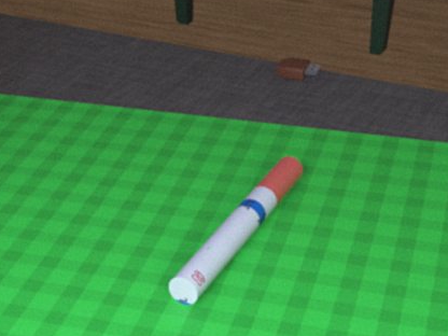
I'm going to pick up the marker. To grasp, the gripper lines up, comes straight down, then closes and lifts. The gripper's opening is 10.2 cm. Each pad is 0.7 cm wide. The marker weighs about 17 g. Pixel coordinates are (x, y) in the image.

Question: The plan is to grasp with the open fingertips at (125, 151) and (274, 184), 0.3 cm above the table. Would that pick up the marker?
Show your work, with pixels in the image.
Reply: Way in: a finger hits the marker at (283, 165).
Answer: No
